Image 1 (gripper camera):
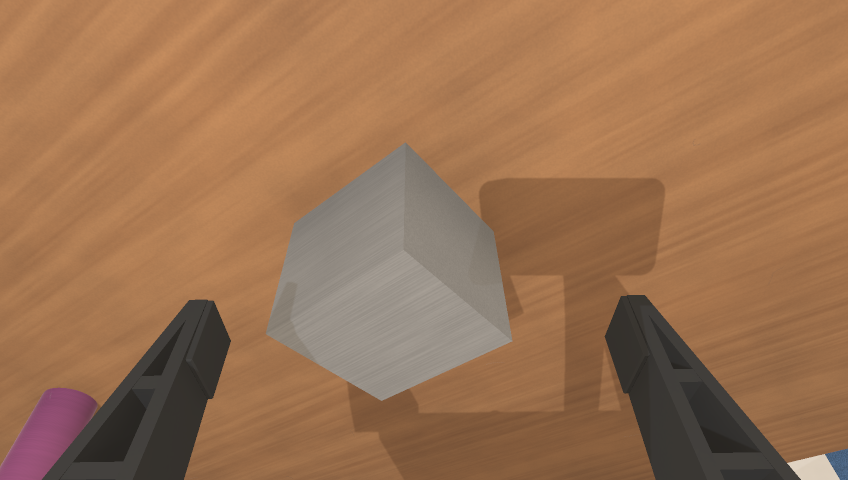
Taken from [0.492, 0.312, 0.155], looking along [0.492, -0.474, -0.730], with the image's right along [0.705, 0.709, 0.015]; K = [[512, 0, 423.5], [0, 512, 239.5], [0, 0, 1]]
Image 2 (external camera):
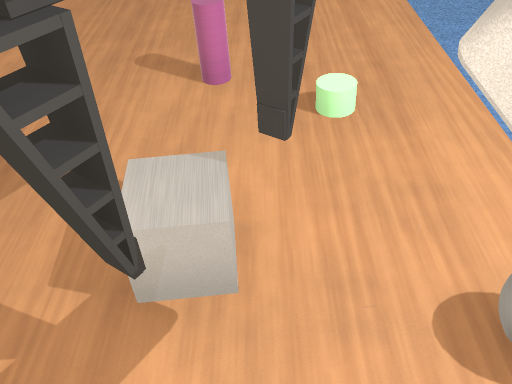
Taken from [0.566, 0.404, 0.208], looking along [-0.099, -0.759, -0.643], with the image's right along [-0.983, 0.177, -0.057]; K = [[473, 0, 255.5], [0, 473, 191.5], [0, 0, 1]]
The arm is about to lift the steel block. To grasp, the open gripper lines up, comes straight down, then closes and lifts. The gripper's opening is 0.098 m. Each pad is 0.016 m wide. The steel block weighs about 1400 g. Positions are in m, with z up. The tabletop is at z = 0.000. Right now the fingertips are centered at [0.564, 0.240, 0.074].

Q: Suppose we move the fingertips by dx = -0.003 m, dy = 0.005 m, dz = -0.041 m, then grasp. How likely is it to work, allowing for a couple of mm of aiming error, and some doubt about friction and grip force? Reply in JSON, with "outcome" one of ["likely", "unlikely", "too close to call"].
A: {"outcome": "unlikely"}

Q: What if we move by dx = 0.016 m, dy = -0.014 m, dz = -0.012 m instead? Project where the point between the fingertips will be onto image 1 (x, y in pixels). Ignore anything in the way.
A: [421, 332]

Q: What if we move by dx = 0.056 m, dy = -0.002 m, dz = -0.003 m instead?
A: [540, 391]

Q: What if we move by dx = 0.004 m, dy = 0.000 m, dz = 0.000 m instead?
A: [429, 325]

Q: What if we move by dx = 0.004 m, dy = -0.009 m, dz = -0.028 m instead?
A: [407, 264]
